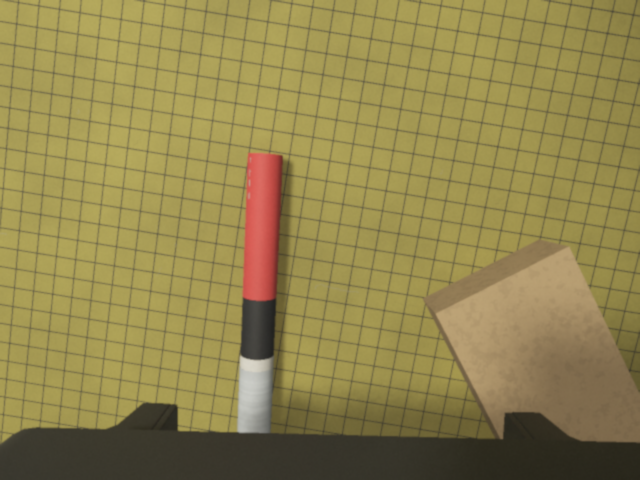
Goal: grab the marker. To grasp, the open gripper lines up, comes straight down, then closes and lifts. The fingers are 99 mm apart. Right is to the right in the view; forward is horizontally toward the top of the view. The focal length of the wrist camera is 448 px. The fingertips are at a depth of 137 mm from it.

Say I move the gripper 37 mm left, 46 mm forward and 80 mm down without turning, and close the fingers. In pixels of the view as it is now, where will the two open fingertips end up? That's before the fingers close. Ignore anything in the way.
(153, 245) and (362, 249)

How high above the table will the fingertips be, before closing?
5 mm

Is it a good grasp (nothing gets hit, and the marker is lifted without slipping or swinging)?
Yes.

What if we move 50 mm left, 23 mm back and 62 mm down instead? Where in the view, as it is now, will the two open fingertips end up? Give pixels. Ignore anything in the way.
(114, 401) and (333, 407)
